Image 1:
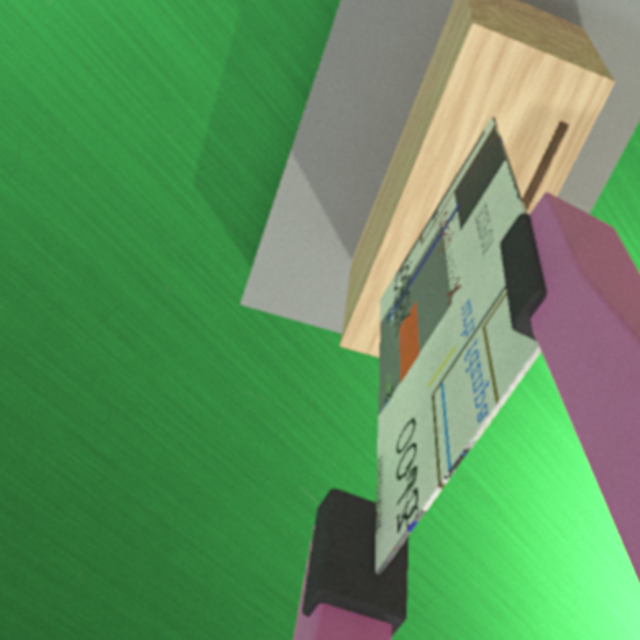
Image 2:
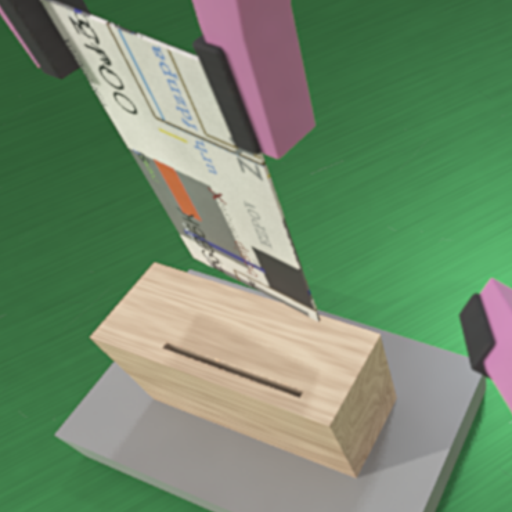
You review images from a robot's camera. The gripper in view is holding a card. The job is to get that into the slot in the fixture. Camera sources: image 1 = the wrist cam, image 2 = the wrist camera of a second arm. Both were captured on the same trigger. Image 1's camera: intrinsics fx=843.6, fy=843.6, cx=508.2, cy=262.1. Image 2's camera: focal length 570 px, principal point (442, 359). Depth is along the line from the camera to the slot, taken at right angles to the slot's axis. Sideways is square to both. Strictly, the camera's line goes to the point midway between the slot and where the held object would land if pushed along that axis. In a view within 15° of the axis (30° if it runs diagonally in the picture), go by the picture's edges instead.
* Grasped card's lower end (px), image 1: (435, 212)
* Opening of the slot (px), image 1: (519, 215)
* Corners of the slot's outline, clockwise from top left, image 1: (560, 120), (569, 124), (482, 300), (473, 298)
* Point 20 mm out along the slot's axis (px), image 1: (527, 254)
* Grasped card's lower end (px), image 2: (254, 287)
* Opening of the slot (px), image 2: (230, 368)
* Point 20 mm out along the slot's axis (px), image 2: (206, 335)
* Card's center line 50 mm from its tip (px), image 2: (197, 170)
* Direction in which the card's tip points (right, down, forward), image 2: [0.01, 0.50, 0.87]
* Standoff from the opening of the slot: 15.5 mm
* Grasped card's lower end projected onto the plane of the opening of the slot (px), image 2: (269, 315)
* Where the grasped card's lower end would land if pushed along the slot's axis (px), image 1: (434, 183)
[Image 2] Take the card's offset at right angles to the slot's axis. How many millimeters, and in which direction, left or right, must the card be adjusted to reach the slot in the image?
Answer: 20.5 mm, left
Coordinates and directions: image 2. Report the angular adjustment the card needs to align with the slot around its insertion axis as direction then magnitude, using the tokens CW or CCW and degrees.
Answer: CCW 8
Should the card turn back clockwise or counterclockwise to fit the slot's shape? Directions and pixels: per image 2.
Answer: counterclockwise
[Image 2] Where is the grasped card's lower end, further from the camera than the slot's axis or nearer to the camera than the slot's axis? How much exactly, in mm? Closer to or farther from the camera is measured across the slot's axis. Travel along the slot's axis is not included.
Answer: Further, 12.6 mm
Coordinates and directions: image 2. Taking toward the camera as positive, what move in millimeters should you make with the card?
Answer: 12.6 mm
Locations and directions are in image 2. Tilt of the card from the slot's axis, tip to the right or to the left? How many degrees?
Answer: Left, 1°
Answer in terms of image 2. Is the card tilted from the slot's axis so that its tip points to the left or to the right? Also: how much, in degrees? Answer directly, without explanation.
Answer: Left, 1°
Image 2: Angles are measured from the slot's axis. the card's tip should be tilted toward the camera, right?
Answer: yes
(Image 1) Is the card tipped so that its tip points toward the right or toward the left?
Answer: Its tip points toward the left.
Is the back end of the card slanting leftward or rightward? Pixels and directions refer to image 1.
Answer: It slants rightward.
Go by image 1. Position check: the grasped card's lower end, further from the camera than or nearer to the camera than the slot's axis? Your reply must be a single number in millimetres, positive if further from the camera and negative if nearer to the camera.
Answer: -12.3
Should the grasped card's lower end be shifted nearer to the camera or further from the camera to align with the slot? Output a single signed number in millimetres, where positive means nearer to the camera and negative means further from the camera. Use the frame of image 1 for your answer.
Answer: -12.3
